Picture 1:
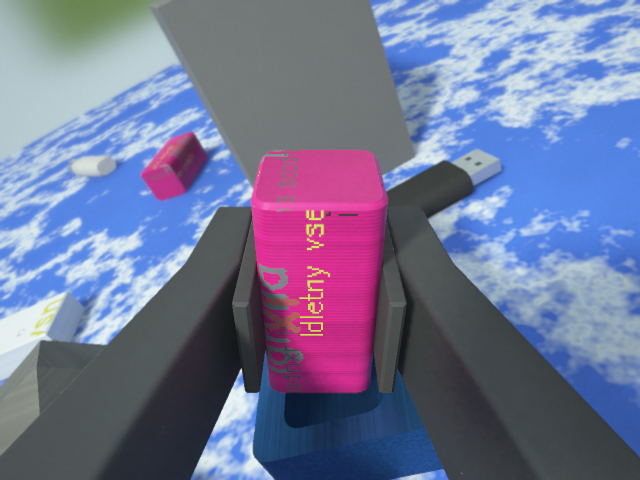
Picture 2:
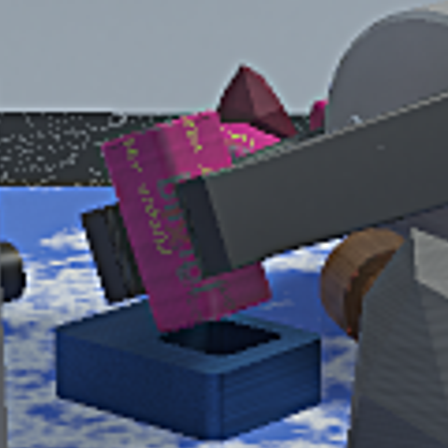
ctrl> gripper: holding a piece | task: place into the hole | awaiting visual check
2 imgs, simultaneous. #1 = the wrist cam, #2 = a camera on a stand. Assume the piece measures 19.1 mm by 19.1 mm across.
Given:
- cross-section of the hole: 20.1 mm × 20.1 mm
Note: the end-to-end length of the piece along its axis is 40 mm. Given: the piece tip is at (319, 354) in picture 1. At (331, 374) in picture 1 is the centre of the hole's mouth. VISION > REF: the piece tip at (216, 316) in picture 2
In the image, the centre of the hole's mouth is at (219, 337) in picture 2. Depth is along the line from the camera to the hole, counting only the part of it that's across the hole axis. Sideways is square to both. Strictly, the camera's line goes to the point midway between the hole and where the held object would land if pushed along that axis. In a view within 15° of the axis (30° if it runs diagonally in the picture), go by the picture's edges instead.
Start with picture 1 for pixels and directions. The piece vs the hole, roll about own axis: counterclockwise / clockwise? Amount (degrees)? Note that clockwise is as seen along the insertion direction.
0 degrees

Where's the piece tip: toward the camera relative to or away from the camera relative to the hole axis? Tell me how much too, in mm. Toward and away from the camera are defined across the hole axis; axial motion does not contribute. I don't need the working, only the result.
1.8 mm away

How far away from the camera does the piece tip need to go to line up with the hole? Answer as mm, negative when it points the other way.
-1.8
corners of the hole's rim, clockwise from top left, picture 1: (288, 348), (373, 324), (385, 408), (282, 431)
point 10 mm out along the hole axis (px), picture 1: (312, 343)
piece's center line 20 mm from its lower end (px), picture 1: (319, 276)
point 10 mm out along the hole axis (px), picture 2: (219, 290)
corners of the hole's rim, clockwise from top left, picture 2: (150, 338), (216, 317), (288, 335), (222, 358)
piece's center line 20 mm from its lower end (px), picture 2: (187, 221)
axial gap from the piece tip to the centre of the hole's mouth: 4.9 mm
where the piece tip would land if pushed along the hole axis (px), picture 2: (216, 339)
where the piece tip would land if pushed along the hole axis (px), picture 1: (328, 368)

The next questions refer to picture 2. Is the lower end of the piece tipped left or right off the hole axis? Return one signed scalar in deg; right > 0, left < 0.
17

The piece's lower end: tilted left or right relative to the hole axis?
right
